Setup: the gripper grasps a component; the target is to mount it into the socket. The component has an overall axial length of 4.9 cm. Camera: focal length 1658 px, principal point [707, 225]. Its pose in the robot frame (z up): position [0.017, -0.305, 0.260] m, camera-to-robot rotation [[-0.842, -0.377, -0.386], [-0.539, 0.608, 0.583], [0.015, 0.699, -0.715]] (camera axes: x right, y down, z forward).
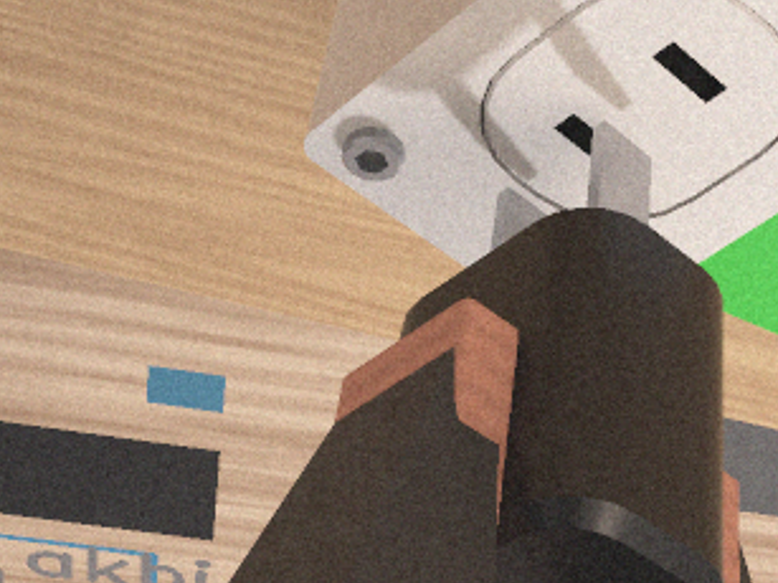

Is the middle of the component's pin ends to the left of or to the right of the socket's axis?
Left
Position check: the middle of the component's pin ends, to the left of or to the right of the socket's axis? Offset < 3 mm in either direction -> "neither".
Left
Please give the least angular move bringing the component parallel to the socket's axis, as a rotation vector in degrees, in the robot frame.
[1, -1, 0]
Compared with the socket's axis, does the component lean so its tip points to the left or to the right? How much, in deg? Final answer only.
1° right
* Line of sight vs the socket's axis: 40°
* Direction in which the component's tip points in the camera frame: [0.00, -0.71, 0.71]
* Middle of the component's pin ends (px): [574, 173]
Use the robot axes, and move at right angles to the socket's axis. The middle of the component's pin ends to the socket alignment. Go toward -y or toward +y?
-y
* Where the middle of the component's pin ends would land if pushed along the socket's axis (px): [575, 151]
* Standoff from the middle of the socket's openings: 3.1 mm
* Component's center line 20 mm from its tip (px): [560, 332]
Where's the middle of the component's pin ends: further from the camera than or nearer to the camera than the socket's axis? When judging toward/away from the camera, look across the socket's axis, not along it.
Further
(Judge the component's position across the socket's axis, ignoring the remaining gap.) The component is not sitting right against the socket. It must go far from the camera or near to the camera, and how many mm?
Near to the camera, by 5.8 mm.
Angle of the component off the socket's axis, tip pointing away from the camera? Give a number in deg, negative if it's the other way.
-1
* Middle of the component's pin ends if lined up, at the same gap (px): [639, 130]
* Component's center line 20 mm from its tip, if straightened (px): [564, 330]
